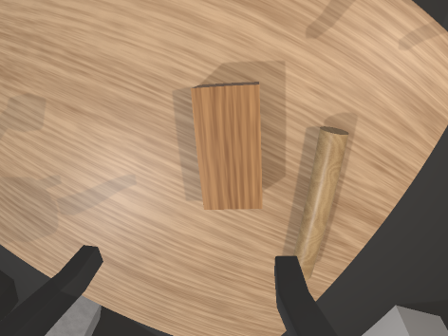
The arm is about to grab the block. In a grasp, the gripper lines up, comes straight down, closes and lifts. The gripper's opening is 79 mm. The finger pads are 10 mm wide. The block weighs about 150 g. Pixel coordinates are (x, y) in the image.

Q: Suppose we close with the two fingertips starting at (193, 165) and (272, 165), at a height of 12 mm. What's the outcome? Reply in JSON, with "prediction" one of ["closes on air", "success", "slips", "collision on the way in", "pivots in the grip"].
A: {"prediction": "success"}
